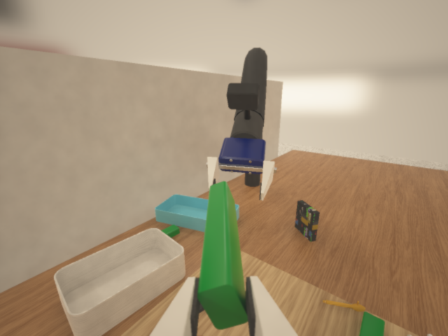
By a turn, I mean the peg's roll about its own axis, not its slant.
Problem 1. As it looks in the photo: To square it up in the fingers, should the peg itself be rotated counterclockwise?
No
